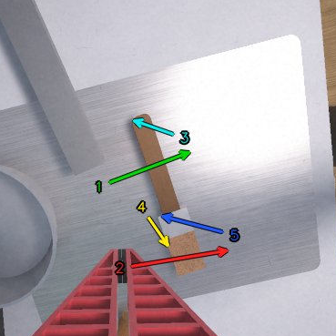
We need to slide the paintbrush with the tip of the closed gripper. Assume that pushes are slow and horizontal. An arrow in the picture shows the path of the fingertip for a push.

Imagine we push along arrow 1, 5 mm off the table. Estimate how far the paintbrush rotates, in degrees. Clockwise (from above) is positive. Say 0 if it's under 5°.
31
